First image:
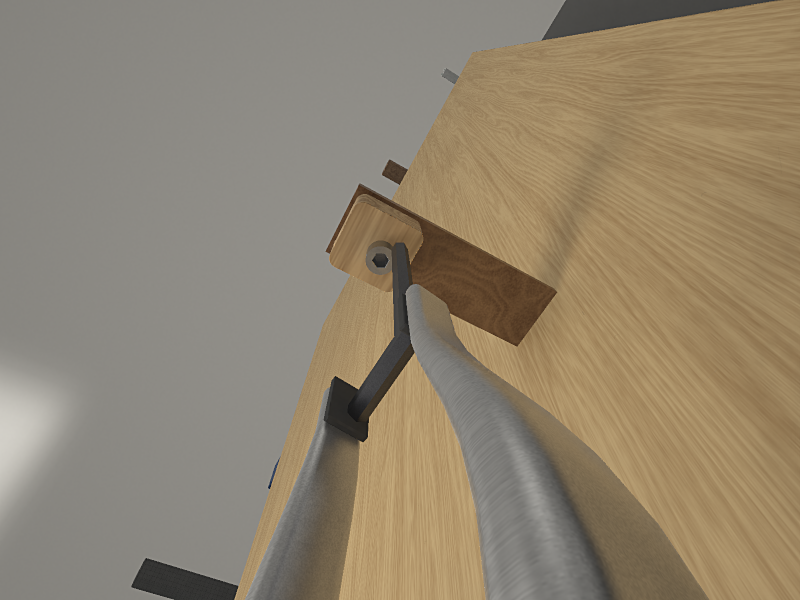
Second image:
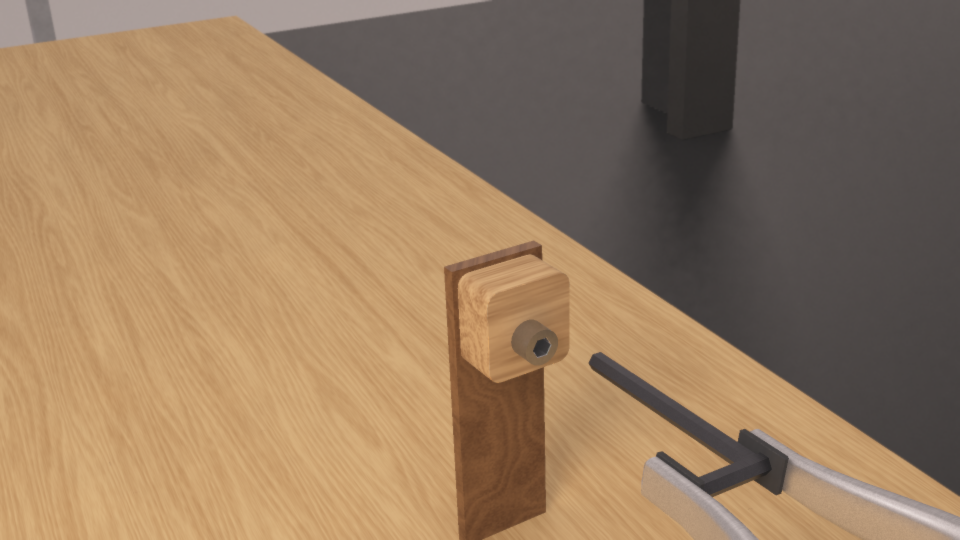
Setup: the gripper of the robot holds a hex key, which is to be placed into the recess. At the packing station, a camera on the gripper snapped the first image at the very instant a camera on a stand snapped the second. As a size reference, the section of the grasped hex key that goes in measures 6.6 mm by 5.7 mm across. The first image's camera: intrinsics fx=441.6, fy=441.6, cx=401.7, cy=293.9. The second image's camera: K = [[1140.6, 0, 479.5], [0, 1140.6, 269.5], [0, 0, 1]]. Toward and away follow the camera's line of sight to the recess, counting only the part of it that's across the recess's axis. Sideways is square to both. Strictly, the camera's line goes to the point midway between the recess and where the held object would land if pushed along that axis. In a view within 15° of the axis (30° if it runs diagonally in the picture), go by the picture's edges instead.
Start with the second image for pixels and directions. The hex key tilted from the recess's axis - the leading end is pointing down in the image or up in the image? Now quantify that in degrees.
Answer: 0 degrees

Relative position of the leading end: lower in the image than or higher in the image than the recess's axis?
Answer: Higher

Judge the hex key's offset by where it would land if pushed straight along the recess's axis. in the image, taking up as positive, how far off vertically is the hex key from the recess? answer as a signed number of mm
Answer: +6.6 mm

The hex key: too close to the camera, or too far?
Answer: Too far

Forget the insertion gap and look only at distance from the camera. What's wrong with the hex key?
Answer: Too far from the camera.

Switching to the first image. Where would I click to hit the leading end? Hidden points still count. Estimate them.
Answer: x=399, y=249

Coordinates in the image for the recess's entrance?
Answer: x=380, y=260

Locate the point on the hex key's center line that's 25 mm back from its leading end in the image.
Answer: x=401, y=271

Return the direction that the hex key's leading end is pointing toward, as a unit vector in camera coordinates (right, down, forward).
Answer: [-0.03, -0.39, 0.92]

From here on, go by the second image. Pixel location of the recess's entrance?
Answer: x=542, y=347

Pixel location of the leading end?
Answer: x=595, y=360

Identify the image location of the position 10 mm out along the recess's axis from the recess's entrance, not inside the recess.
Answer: x=559, y=359

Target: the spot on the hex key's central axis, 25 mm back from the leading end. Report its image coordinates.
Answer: x=644, y=392

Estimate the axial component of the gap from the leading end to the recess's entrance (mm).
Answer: 13.4

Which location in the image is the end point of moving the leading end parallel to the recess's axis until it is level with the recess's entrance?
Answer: x=571, y=344

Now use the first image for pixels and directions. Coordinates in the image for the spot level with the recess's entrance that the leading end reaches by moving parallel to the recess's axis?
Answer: x=398, y=239

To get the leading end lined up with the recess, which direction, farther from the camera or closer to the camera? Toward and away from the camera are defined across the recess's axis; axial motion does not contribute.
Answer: Farther

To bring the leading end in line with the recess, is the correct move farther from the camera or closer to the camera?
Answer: Farther
